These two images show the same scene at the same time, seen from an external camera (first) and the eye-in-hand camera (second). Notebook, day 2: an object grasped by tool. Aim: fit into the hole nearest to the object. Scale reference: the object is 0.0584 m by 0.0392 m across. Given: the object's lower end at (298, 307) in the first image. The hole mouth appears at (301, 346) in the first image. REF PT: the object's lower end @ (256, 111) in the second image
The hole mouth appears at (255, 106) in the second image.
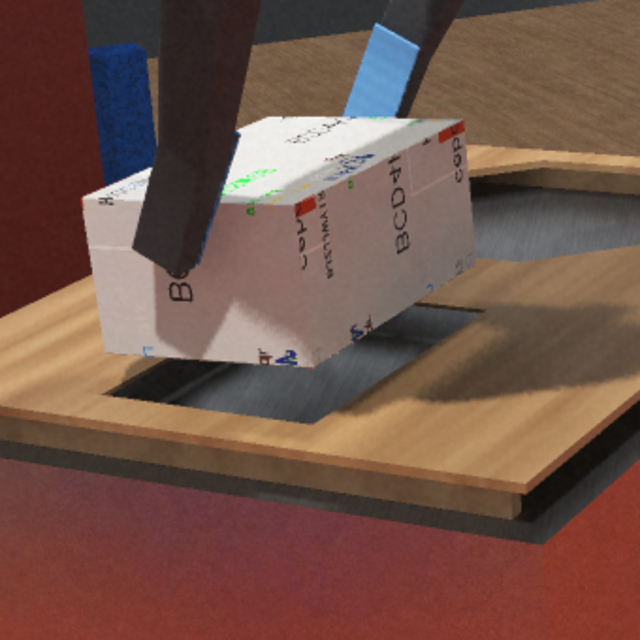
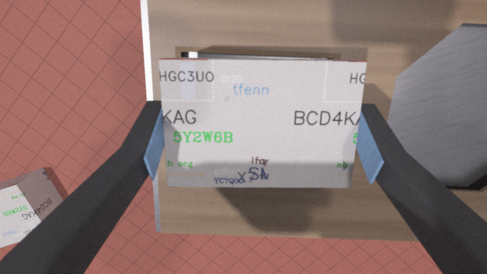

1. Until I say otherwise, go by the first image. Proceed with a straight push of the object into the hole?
Yes. It's lined up and straight, so guide it straight in.
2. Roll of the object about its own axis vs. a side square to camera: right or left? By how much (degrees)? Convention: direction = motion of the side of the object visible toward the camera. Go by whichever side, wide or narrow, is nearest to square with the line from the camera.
Left, 32 degrees
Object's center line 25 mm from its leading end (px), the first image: (281, 162)
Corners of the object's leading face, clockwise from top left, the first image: (105, 353), (285, 255), (476, 264), (313, 368)
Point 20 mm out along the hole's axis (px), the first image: (291, 233)
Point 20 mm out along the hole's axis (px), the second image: (257, 119)
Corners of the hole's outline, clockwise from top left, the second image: (180, 51), (335, 58), (321, 155), (183, 150)
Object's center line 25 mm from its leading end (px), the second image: (261, 127)
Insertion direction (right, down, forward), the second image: [0.00, -0.32, 0.95]
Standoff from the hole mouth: 7 mm
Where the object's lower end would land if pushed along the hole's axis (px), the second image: (255, 107)
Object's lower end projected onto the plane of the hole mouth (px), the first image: (302, 345)
